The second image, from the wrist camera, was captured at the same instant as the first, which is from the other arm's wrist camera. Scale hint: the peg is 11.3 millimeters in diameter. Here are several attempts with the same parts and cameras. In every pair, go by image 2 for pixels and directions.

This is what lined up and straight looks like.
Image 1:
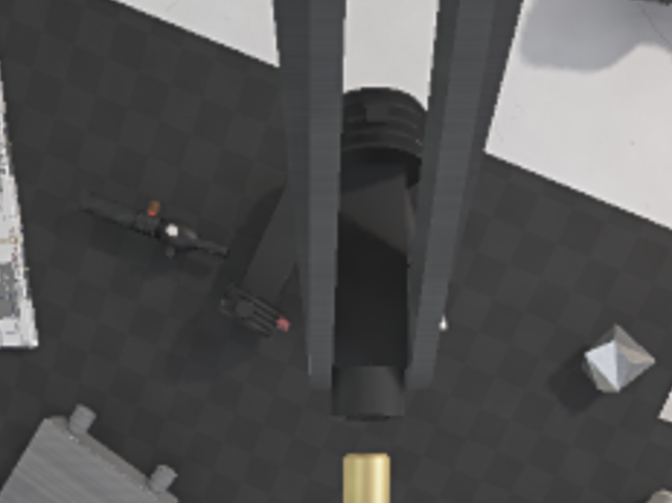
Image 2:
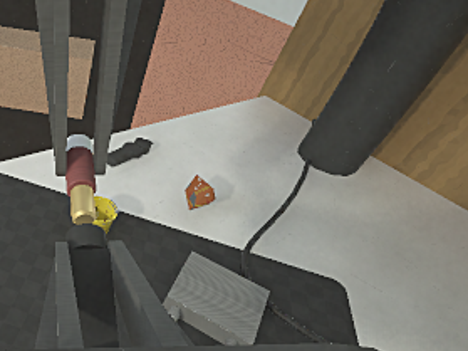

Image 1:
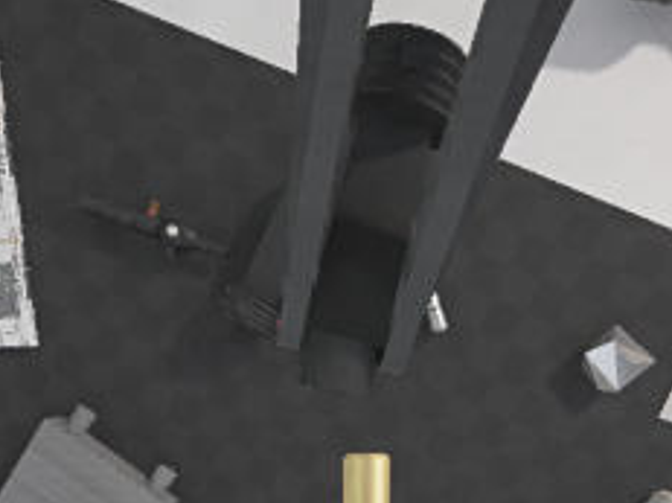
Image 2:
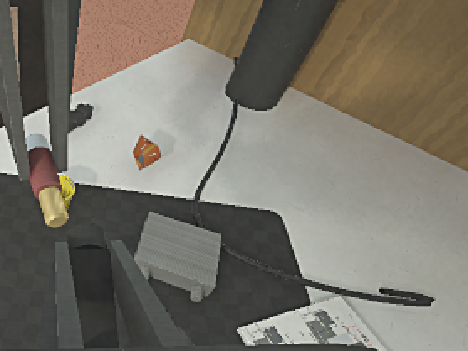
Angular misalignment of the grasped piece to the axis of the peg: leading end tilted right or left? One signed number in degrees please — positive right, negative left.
11.6
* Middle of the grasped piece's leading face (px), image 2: (85, 234)
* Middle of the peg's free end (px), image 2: (57, 222)
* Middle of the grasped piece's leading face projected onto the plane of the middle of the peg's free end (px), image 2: (76, 209)

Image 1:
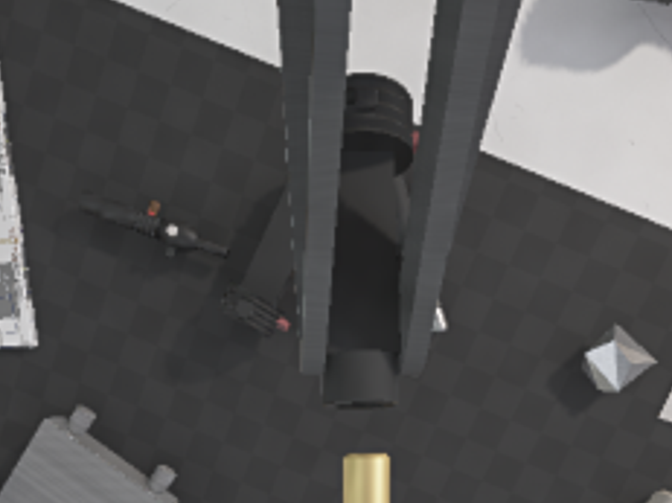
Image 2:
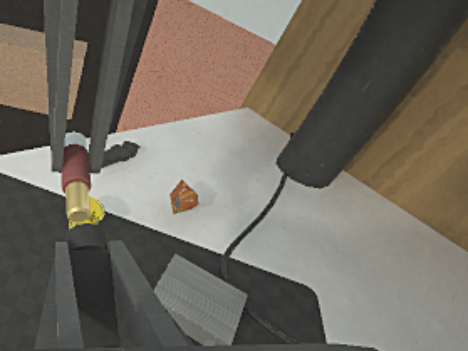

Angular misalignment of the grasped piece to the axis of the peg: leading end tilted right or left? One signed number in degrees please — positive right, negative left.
-0.6
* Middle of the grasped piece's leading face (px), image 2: (85, 234)
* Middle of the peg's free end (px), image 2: (78, 216)
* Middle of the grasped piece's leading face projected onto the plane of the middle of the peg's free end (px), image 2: (83, 215)

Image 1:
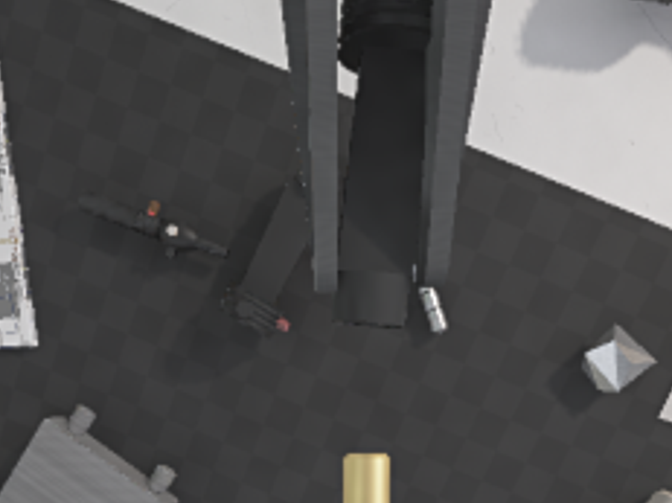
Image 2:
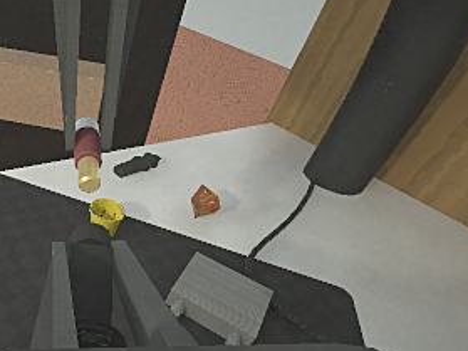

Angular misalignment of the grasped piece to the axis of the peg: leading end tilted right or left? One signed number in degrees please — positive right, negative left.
3.4
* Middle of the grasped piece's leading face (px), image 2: (91, 237)
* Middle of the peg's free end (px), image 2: (89, 186)
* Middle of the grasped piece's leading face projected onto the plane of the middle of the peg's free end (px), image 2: (88, 191)

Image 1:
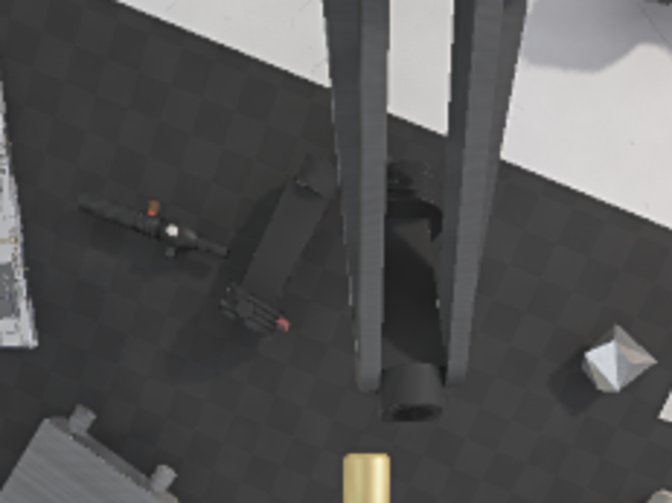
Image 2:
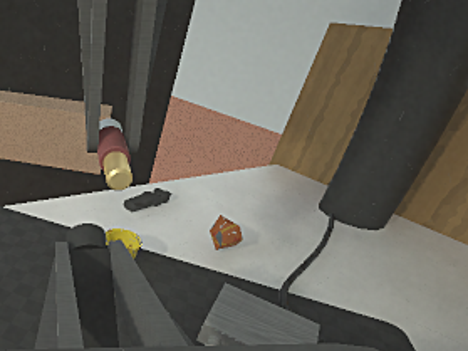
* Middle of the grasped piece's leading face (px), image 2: (85, 234)
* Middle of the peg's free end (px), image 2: (119, 181)
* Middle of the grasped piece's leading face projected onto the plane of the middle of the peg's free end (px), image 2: (84, 220)
